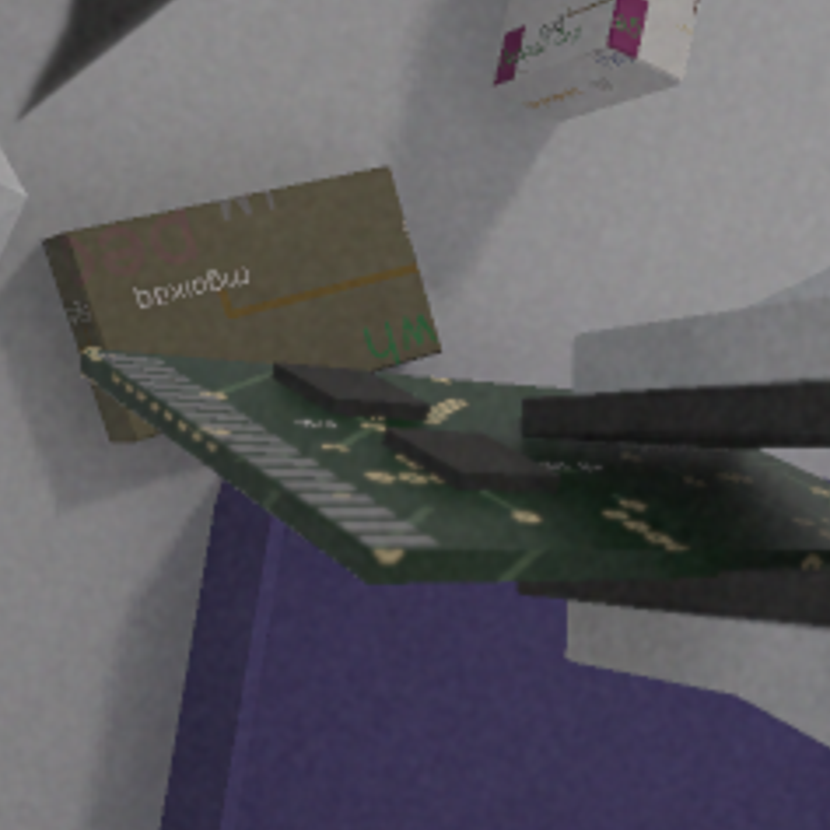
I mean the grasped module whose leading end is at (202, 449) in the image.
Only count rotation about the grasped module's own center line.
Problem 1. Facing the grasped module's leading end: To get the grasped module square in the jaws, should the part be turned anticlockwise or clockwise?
Anticlockwise
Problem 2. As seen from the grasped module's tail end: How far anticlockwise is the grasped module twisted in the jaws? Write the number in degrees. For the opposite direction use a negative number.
17
